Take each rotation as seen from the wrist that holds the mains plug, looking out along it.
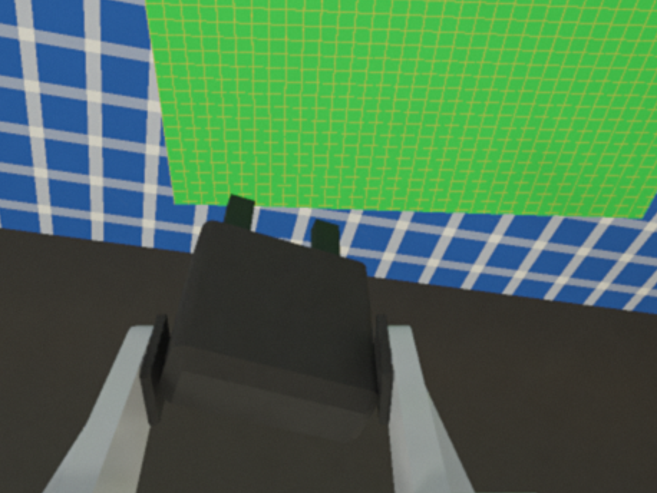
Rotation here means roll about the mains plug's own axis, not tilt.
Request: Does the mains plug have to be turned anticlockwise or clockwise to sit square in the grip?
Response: Anticlockwise
